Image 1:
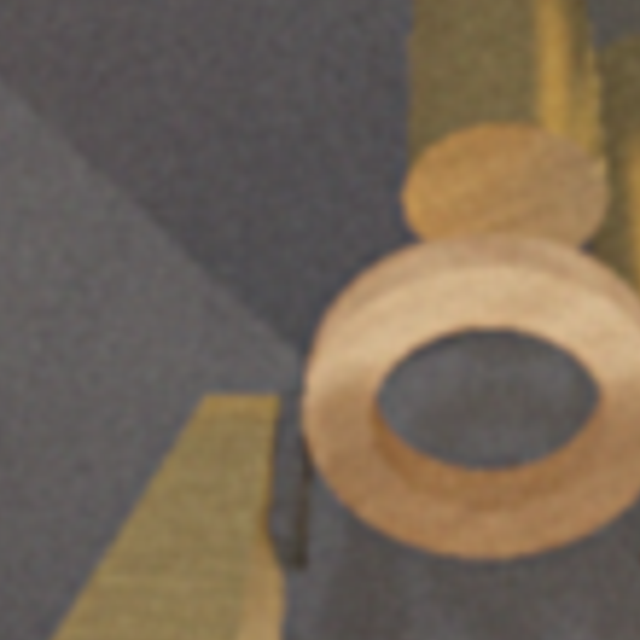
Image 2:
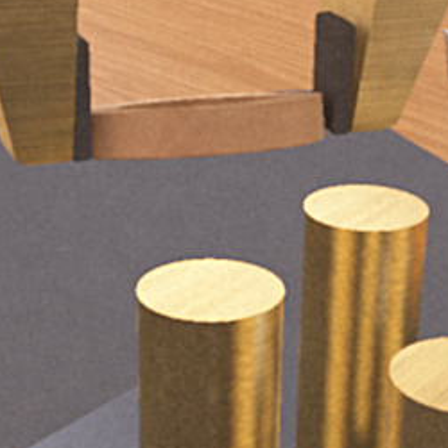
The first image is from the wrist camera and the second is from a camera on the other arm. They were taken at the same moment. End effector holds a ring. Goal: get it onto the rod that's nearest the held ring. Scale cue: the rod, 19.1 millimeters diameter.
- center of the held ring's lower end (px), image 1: (488, 383)
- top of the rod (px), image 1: (506, 199)
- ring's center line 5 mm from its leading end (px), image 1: (488, 419)
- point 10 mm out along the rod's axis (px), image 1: (509, 277)
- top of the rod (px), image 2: (210, 288)
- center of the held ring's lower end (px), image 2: (201, 146)
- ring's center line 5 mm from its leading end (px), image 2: (198, 105)
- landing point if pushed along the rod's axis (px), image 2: (200, 296)
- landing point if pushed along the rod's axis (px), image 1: (484, 214)

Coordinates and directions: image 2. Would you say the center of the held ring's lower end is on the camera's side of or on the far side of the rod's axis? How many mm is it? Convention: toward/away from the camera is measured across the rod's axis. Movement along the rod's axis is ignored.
camera's side, 2.5 mm

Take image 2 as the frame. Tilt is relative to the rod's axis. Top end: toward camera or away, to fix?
toward

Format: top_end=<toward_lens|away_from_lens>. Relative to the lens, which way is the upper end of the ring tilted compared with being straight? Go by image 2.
top_end=away_from_lens

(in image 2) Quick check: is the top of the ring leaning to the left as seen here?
Yes.

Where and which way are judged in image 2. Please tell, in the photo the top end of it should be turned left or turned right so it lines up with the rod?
right

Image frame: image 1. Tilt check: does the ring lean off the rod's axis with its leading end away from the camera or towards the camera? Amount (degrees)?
away, 15°

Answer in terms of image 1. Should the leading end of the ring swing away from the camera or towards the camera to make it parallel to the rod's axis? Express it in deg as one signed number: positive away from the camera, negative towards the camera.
-15
